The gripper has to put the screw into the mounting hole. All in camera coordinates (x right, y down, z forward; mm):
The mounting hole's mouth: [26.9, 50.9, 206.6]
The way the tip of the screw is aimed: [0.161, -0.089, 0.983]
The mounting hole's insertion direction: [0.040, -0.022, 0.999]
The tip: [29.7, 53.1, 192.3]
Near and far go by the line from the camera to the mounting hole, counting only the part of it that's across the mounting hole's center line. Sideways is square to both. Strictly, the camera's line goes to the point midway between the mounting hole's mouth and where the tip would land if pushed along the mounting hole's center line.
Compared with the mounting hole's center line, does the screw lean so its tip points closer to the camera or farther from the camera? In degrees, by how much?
closer, 1°
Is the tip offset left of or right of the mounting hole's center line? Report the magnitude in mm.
right, 3 mm
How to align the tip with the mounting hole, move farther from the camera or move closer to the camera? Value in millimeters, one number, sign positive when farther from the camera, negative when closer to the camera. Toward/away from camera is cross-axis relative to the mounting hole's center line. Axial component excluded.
-3
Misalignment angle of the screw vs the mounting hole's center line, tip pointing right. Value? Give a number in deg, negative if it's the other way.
8
